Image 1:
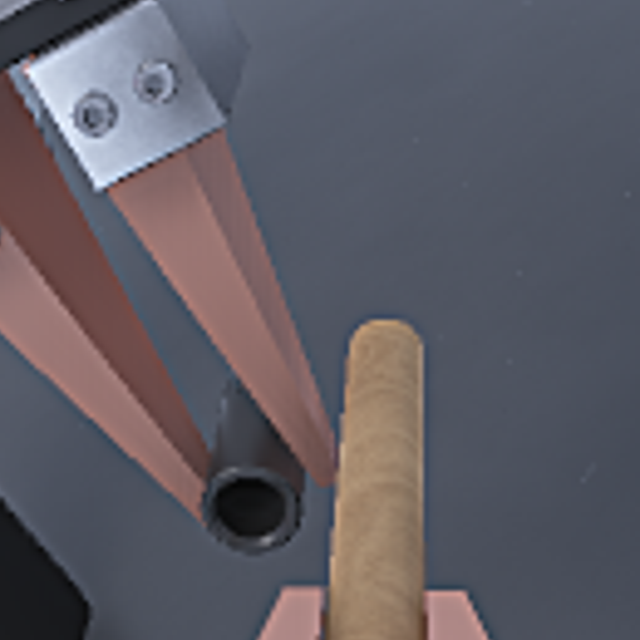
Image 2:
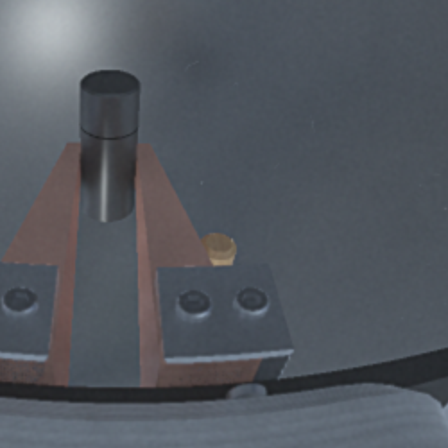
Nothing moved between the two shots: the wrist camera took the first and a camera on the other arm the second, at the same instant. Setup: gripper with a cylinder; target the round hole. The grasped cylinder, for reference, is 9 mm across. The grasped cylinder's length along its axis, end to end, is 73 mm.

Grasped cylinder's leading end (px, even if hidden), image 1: (386, 346)
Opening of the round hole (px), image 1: (250, 512)
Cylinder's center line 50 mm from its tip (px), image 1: (376, 599)
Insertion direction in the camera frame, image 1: [0.02, -0.41, 0.91]
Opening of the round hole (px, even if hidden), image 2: (107, 205)
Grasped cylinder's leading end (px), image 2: (219, 242)
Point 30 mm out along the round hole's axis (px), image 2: (105, 283)
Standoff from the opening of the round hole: 0.3 mm
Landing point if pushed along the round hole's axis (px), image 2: (219, 241)
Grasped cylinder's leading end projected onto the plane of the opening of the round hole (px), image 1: (386, 345)

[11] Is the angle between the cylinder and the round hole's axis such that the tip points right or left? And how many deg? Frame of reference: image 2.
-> Right, 3°

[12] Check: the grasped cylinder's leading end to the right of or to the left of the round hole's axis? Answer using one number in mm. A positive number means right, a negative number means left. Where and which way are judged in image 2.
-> 28.2

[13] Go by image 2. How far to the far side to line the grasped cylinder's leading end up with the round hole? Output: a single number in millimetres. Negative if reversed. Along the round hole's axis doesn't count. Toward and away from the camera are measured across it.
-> 9.6
